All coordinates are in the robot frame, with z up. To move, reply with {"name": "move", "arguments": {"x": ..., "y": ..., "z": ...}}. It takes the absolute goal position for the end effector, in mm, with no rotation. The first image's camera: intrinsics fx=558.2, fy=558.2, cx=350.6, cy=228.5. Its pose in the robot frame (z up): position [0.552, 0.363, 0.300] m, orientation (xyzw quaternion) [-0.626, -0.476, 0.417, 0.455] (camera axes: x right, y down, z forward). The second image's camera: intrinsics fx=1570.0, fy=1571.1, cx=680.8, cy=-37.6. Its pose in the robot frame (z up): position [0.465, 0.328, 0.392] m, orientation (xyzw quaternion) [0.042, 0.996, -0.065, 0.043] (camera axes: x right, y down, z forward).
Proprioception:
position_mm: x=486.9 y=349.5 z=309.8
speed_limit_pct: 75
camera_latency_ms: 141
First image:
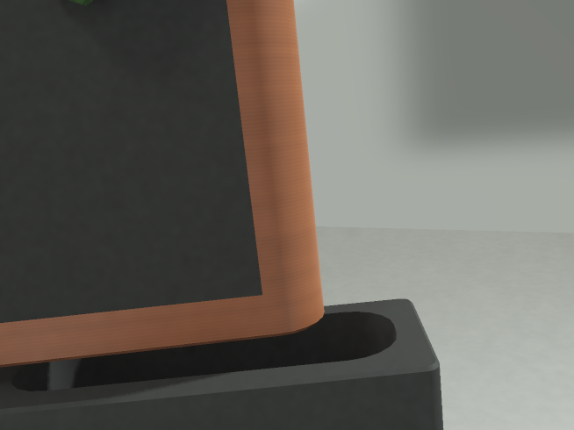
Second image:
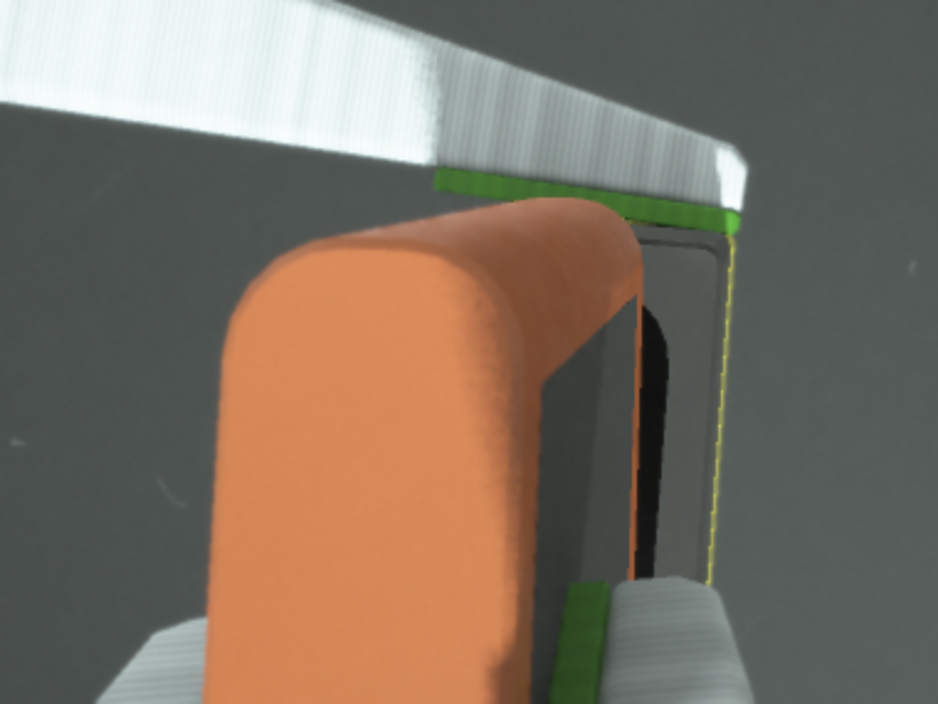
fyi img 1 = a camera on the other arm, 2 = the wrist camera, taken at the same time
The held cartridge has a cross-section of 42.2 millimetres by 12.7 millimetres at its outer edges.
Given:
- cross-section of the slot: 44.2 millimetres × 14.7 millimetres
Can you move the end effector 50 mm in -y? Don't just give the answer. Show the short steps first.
Now at x=486.9 y=349.5 z=309.8
Move by x=0.0 y=-50.0 z=0.0
x: 486.9 + 0.0 = 486.9
y: 349.5 - 50.0 = 299.5
z: 309.8 + 0.0 = 309.8
Answer: {"name": "move", "arguments": {"x": 486.9, "y": 299.5, "z": 309.8}}

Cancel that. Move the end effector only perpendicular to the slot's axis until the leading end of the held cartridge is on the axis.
{"name": "move", "arguments": {"x": 487.6, "y": 356.8, "z": 309.8}}

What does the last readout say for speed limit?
75%
